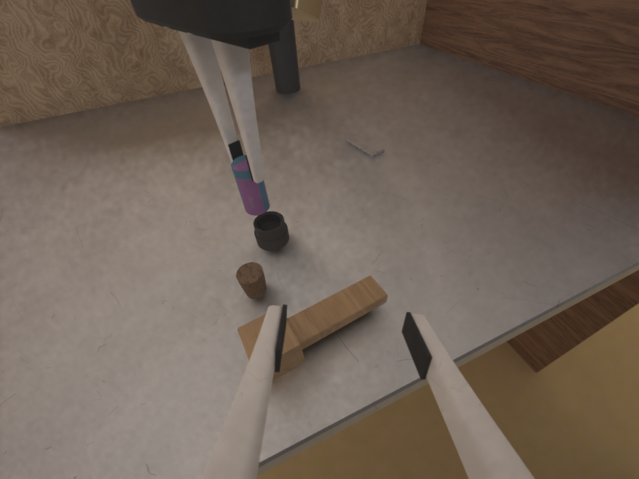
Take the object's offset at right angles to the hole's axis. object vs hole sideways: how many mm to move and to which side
7.4 mm, right
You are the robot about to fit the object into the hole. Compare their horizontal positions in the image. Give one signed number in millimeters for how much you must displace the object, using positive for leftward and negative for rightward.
-7.4 mm
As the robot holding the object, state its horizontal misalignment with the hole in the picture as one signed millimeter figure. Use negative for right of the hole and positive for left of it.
+7.4 mm
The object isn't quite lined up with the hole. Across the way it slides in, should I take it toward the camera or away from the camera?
toward
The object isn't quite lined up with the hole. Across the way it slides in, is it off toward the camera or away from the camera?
away
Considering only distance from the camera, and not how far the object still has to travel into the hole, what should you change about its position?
Move it closer to the camera
